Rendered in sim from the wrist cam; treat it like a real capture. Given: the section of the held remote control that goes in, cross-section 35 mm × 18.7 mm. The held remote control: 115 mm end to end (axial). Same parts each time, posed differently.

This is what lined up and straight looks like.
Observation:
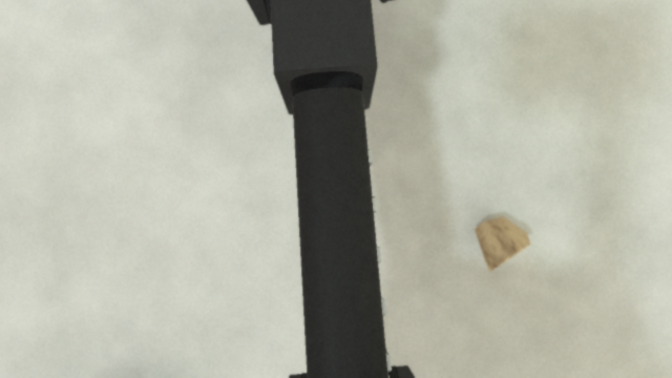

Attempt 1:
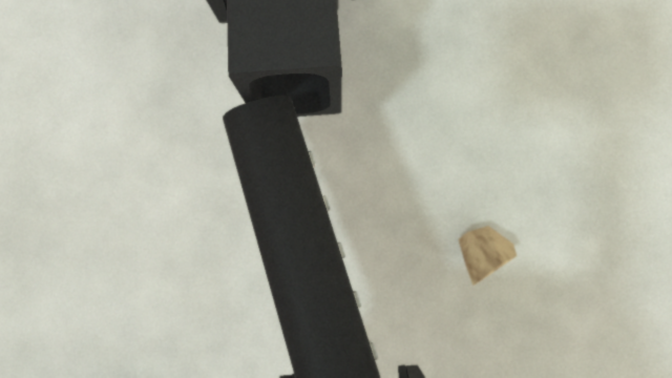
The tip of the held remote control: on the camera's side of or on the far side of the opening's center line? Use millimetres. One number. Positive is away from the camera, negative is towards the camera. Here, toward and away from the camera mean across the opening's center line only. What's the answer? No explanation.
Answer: 12.0
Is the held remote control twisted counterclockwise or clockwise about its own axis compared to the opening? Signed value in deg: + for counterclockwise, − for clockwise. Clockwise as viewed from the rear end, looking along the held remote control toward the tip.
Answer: -6
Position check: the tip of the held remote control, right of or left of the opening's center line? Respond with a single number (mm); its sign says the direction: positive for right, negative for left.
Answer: -9.2
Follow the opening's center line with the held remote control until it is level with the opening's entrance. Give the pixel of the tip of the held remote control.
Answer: (259, 110)

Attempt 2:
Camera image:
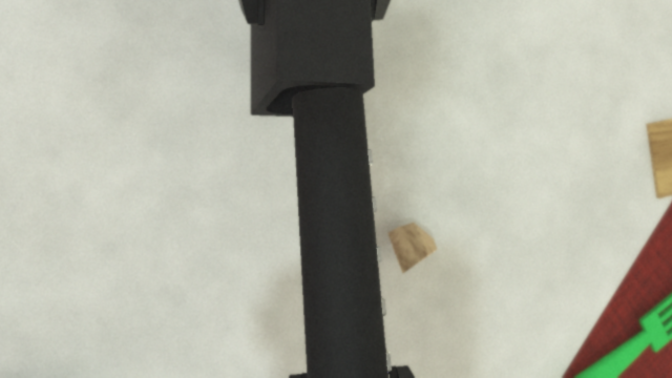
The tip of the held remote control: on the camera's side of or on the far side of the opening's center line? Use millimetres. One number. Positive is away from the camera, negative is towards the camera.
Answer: -1.9
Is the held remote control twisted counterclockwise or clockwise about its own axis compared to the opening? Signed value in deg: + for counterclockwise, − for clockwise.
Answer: 18
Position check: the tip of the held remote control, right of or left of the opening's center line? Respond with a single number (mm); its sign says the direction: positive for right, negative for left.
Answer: 6.1
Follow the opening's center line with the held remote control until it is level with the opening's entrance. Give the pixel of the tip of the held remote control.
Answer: (328, 99)

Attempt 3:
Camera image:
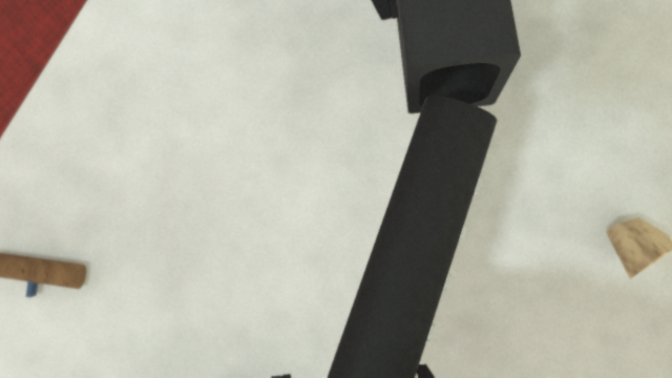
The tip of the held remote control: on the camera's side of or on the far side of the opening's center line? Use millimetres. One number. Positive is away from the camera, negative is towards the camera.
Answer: 5.9
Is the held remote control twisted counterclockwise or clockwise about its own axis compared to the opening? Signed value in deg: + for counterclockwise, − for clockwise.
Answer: -2
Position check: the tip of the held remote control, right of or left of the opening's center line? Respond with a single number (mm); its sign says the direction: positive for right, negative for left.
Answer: -1.2
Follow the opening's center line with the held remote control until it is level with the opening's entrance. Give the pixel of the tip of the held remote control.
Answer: (452, 95)

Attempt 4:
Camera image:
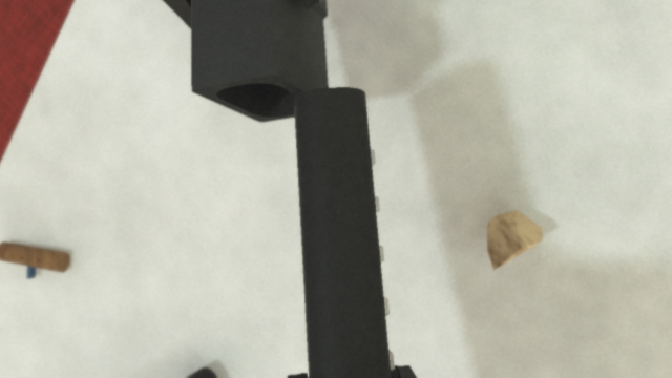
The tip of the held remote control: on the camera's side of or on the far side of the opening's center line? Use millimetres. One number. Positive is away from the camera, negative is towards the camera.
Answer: -9.2
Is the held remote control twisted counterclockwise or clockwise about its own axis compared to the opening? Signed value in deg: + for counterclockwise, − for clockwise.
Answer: -24
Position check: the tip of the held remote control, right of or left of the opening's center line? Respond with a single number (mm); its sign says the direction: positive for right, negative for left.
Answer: 17.5
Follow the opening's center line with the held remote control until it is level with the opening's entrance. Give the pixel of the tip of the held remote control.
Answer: (326, 89)

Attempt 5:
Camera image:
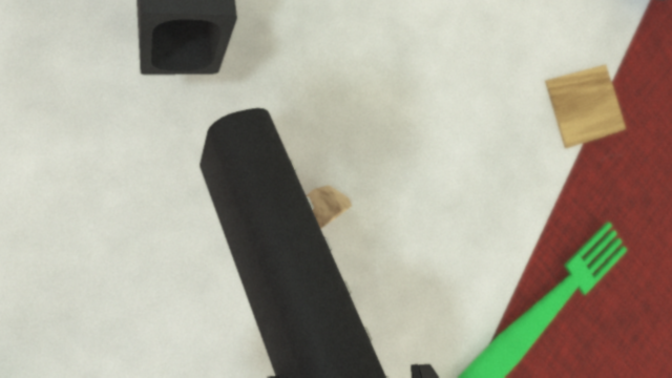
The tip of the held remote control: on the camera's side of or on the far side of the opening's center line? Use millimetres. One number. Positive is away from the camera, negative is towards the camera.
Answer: 1.8
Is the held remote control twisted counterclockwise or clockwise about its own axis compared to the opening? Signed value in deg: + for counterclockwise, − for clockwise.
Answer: -3
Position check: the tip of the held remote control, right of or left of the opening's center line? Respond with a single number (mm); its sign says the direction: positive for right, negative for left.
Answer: 11.8
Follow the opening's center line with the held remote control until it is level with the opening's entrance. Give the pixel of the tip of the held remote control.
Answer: (223, 48)

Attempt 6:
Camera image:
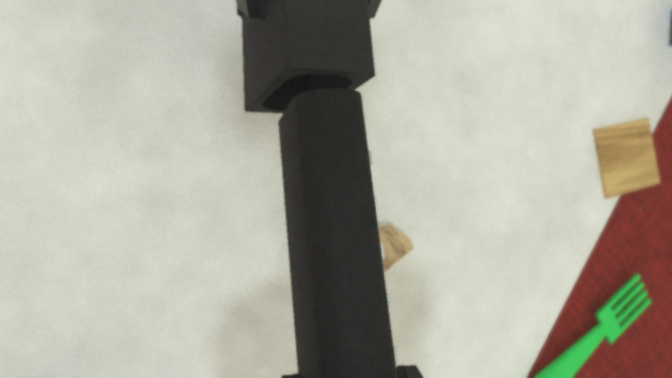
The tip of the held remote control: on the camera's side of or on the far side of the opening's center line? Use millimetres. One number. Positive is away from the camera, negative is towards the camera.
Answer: -4.0
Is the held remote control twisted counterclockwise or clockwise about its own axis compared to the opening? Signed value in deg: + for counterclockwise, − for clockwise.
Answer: 8
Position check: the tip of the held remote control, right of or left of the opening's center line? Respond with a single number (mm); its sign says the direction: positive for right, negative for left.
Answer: 3.4
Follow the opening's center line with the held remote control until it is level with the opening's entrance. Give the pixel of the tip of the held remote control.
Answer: (316, 89)

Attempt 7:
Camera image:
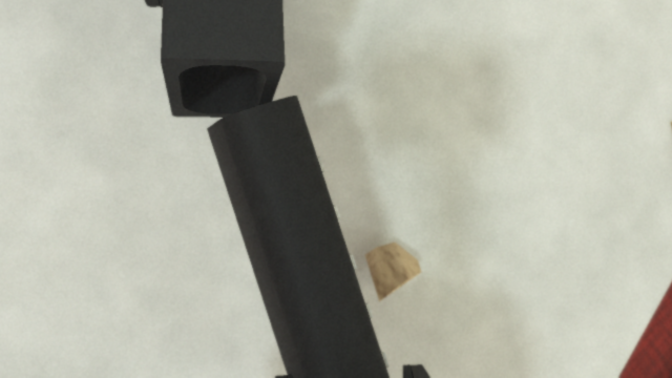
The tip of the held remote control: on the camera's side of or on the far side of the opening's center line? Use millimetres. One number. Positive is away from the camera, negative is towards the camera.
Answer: 0.4
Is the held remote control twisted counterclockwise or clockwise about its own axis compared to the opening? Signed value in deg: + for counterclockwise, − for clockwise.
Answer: -6
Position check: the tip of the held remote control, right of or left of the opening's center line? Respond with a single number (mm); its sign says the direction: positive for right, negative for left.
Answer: 6.5
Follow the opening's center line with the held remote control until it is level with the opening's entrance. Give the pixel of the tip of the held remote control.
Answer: (248, 93)
